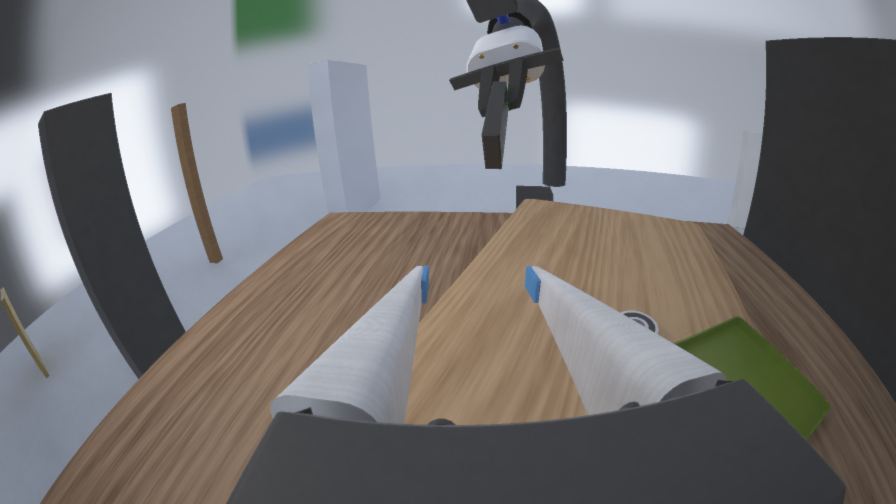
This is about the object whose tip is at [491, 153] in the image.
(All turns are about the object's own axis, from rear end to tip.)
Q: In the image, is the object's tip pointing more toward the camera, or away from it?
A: toward

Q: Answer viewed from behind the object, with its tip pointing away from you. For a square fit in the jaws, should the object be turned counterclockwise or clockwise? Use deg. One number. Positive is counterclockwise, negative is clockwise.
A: -16

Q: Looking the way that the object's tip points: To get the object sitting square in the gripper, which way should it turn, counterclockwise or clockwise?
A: clockwise

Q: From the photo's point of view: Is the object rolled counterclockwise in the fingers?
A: no

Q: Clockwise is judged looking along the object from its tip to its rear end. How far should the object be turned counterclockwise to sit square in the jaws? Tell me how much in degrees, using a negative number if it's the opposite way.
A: 16
